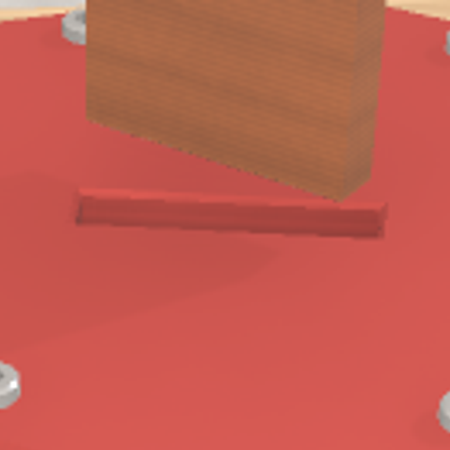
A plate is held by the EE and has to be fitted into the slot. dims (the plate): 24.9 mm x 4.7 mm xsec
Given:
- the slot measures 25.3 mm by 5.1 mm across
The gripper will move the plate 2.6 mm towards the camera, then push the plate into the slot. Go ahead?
No. Roll the plate 28° counterclockwise, as seen from its top. Then make that move, and push it straight in.
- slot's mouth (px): (227, 212)
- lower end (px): (225, 150)
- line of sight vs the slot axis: 61°
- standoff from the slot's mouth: 4.2 mm
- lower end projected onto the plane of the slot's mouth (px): (224, 197)
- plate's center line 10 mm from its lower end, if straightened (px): (227, 34)
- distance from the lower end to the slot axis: 2.6 mm
